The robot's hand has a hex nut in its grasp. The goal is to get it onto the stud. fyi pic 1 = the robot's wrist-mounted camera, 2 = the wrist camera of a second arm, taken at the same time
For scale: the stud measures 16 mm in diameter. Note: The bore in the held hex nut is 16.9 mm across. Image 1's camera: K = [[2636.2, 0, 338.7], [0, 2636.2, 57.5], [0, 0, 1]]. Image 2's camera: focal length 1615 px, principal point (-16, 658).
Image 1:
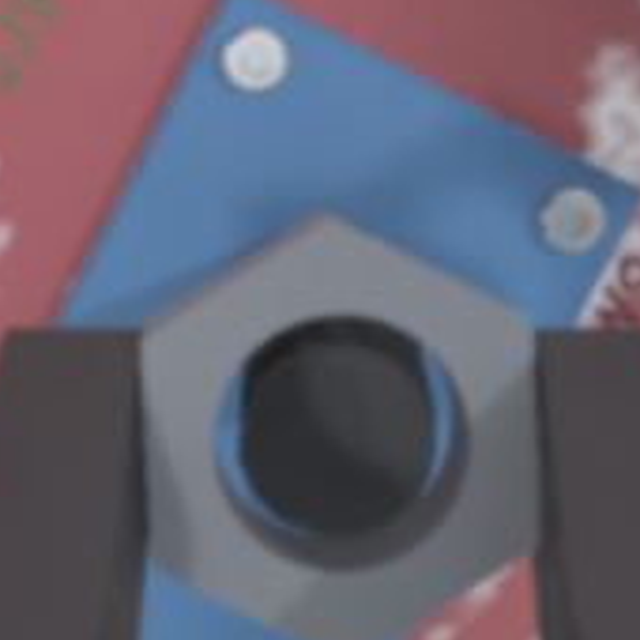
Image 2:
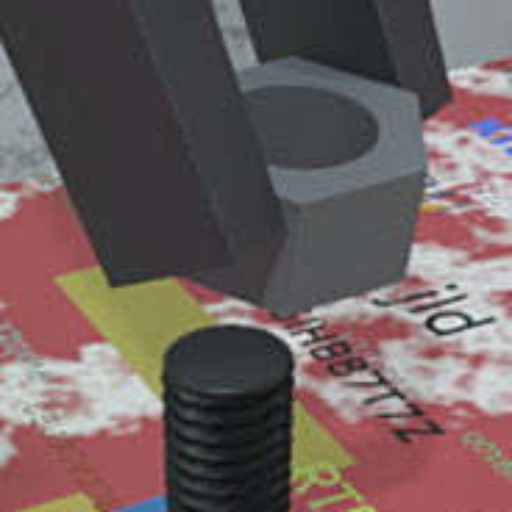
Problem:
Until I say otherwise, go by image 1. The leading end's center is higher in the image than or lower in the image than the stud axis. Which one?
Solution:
higher
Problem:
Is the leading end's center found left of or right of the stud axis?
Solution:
left
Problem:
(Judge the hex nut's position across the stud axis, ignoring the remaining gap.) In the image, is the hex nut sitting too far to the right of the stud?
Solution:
No
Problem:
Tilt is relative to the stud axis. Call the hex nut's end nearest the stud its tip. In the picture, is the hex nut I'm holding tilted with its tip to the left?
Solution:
Yes
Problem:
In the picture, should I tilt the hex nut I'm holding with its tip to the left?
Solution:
No
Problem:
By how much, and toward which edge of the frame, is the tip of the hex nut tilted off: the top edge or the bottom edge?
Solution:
8° toward the bottom edge
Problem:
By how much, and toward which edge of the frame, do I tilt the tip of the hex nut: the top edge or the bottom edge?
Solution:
8° toward the top edge
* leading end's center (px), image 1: (331, 417)
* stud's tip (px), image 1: (338, 443)
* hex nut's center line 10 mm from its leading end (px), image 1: (339, 436)
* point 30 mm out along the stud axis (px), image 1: (346, 566)
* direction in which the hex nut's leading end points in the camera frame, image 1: [-0.05, 0.01, 1.00]
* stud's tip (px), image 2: (227, 355)
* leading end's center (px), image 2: (280, 239)
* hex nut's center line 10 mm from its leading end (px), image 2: (292, 157)
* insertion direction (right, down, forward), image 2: [0.10, 0.75, 0.66]
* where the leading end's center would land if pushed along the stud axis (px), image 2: (277, 366)
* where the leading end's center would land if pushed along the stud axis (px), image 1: (328, 363)
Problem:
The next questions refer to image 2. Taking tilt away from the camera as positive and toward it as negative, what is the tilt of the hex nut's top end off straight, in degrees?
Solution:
-6°
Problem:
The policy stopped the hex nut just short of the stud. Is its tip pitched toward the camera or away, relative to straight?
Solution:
Its tip is pitched away from the camera.
